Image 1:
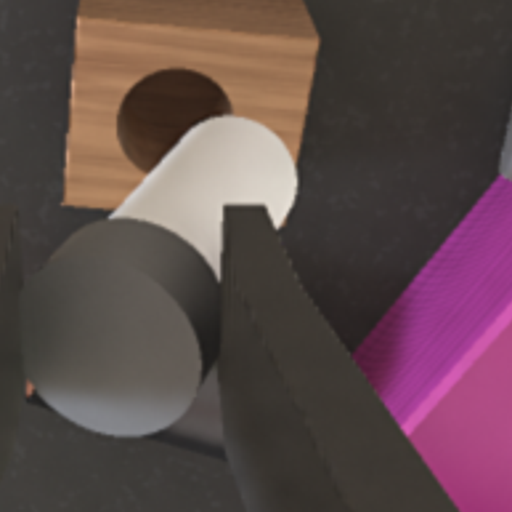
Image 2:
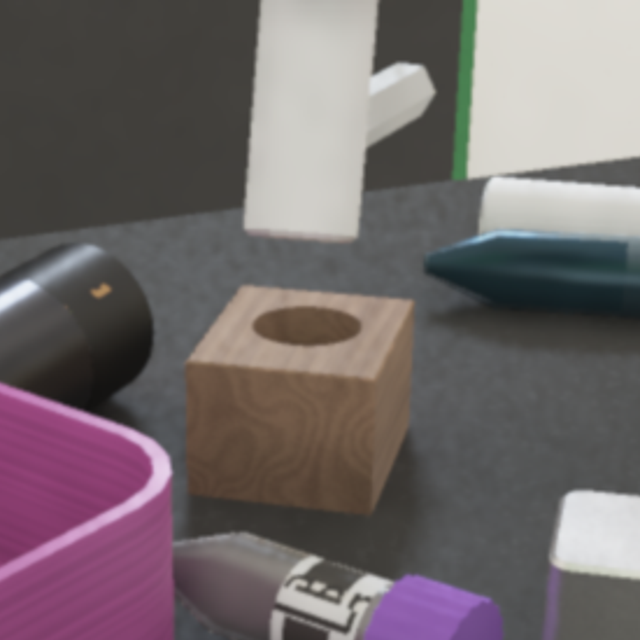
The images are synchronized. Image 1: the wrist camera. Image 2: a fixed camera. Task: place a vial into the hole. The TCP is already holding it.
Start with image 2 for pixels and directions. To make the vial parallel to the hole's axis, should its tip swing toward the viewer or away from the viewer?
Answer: away

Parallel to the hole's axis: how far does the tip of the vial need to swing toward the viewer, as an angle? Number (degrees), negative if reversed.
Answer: -20
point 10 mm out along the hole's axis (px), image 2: (307, 276)
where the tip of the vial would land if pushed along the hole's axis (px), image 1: (227, 128)
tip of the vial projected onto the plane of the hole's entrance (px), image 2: (298, 343)
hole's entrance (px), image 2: (306, 325)
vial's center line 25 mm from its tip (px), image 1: (188, 237)
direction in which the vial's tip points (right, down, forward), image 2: [-0.08, 0.98, 0.16]
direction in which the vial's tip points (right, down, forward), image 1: [0.38, -0.45, 0.81]

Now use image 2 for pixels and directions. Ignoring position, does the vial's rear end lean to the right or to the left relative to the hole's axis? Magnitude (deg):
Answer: right, 4°
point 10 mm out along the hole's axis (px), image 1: (176, 147)

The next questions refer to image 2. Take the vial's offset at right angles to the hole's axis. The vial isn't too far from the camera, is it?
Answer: No, it isn't.
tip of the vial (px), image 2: (299, 238)
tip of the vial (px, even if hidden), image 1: (235, 175)
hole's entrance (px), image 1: (175, 125)
